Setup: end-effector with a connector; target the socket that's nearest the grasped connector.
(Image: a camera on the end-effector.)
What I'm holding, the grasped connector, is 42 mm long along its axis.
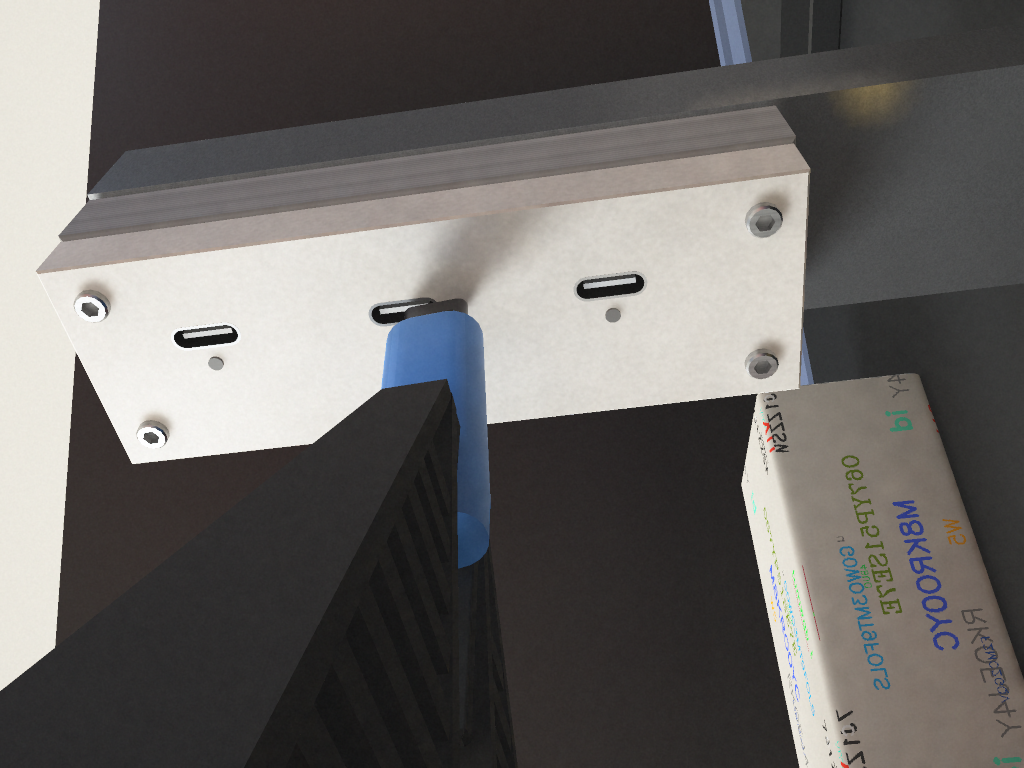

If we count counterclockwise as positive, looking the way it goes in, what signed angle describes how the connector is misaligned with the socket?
2.5°
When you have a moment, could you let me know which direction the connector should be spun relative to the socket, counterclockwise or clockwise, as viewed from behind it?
Clockwise
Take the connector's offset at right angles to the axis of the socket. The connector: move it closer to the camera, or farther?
Farther
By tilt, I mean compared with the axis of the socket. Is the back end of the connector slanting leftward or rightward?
It slants rightward.
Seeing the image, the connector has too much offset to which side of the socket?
The right
